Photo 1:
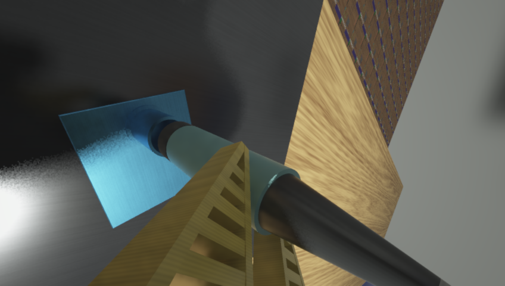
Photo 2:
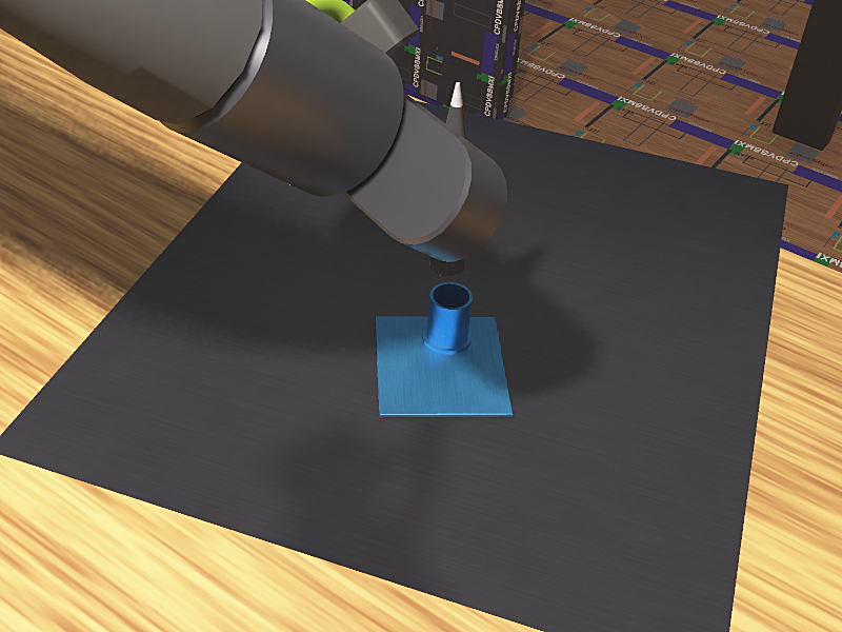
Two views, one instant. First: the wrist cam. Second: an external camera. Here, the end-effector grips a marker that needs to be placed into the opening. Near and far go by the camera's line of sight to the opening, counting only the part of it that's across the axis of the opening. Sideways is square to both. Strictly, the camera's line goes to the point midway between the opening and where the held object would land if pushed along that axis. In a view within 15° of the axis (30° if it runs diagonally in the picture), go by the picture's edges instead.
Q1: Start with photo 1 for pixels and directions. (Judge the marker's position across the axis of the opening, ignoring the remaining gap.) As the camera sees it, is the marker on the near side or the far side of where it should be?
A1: the near side
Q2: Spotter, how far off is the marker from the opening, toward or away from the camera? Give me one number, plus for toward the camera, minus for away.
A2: +4 mm
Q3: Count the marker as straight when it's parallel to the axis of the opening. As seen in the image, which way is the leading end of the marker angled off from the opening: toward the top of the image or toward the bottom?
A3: top
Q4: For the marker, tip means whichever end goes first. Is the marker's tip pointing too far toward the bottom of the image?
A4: No
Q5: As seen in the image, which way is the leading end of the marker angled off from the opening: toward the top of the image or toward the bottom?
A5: top
